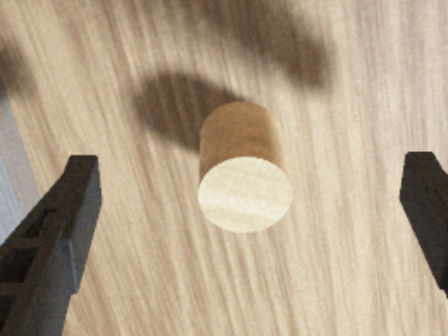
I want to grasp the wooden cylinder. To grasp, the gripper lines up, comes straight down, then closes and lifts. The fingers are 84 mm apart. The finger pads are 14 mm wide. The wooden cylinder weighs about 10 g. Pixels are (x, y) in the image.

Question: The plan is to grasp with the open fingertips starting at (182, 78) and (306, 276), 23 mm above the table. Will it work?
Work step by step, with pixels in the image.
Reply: Way in: clear.
The fingers overlap it by 6 mm from their tips.
Width at the pads: 26 mm
Once gripped, the pads press on it head-on.
Weight: about 10 g
Center of mass: (242, 163), 1 mm horizontally from the middle of where it's gripped
The pads can hold that.
Answer: Yes.
